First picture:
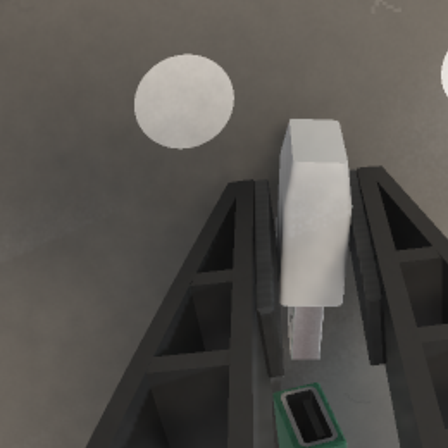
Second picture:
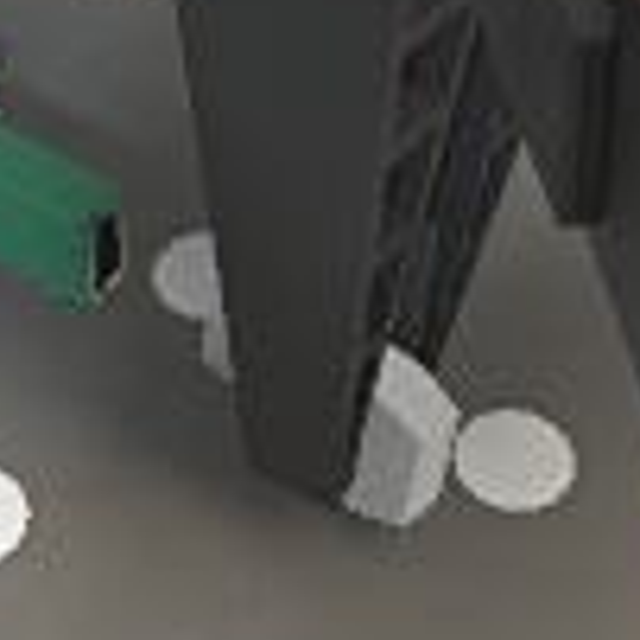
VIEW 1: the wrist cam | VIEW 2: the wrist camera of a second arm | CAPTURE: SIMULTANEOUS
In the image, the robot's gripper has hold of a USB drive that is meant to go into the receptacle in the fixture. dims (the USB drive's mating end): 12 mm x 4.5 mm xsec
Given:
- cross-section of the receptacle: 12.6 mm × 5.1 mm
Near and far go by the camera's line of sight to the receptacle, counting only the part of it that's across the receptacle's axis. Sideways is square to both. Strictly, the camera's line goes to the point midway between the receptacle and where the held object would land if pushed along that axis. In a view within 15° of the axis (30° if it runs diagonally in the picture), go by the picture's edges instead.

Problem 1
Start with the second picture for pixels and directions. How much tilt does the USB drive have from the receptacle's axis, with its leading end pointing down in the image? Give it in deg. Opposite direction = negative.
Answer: -6
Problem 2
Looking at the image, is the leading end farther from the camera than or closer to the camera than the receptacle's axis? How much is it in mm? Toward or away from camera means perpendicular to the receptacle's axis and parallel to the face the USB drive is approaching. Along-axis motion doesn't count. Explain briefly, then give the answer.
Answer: The second picture: leading end at [216, 315], receptacle at [106, 251]
The first picture: leading end at [302, 336], receptacle at [308, 415]
Let g be the gap along the axis, d the offset away from the second picture's camera, and s the offset downward in the second picture
s ≈ 0.1 mm
In the second picture it looks 16.0 mm out along the axis: 0.91 g + 0.42 d = 16.0
In the first picture it looks 0.2 mm across the axis (right is positive): -0.74 d + 0.68 s = 0.2
Solving: g = 17.7 mm, d = -0.2 mm
So: closer, 0.2 mm
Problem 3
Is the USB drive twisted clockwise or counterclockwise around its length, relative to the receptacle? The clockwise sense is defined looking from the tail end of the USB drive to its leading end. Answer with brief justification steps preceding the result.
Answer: Across its leading end, its midline runs from [205, 322] to [228, 307]
Matched to the receptacle, that would run from [204, 325] to [228, 304]
So it's rolled about 13° clockwise
So: clockwise
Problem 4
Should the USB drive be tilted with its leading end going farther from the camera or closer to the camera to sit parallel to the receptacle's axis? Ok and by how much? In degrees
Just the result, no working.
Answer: closer, 4 degrees
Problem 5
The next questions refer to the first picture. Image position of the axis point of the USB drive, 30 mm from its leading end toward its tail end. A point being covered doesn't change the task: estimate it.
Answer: [315, 167]
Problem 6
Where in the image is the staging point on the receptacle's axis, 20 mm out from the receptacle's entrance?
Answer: [301, 325]
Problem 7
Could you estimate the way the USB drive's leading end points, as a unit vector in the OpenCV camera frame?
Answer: [-0.11, 0.86, 0.49]
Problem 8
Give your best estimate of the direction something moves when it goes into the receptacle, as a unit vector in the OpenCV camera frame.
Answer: [0.00, 0.84, 0.54]
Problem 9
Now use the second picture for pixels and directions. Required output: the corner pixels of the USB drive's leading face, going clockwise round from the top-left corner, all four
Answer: [212, 285], [235, 270], [221, 343], [197, 358]
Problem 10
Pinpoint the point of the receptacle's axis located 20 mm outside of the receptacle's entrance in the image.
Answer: [232, 323]
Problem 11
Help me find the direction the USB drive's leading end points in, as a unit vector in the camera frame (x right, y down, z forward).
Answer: [-0.73, -0.44, 0.53]
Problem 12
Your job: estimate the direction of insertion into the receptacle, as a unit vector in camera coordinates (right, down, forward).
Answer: [-0.80, -0.38, 0.46]
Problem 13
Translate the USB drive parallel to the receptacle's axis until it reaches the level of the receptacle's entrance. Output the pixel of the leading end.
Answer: [106, 252]
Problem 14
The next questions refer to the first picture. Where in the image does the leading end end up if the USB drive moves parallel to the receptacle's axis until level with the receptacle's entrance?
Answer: [309, 415]
